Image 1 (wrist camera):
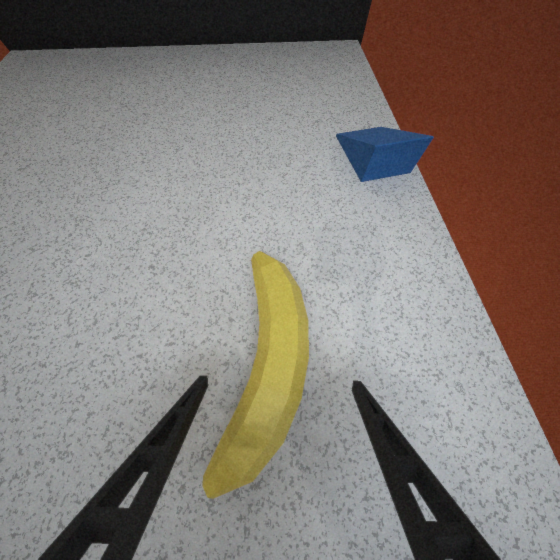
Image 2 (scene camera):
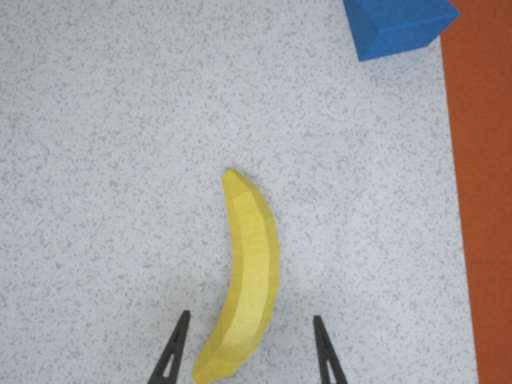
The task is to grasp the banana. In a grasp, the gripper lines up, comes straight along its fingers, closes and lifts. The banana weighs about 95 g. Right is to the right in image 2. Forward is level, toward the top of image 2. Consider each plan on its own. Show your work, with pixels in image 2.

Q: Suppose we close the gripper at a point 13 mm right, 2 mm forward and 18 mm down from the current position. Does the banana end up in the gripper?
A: Open fingertips: [213, 301] and [325, 305]
Their height above the table: 15 mm
Way in: clear.
The fingers overlap it by 22 mm from their tips.
Width at the pads: 34 mm
Once gripped, the pads press on it head-on.
Weight: about 95 g
Center of mass: [244, 280]
The pads can hold that.
Answer: Yes.

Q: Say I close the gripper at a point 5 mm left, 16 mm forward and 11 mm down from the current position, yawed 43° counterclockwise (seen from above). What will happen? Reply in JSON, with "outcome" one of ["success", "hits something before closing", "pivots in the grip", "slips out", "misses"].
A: Open fingertips: [200, 324] and [287, 247]
Their height above the table: 22 mm
Way in: clear.
The fingers overlap it by 14 mm from their tips.
They meet a corner or a slope.
That's too steep for friction to hold.
Answer: {"outcome": "slips out"}
